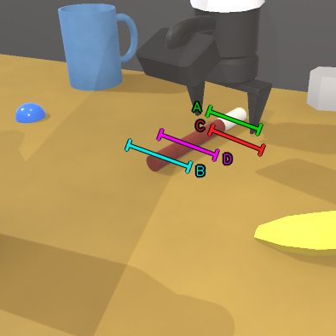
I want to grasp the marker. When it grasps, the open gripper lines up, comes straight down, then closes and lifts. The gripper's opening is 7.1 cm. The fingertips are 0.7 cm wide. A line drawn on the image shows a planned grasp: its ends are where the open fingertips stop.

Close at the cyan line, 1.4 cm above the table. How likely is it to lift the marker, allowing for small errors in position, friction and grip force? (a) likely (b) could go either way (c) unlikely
c
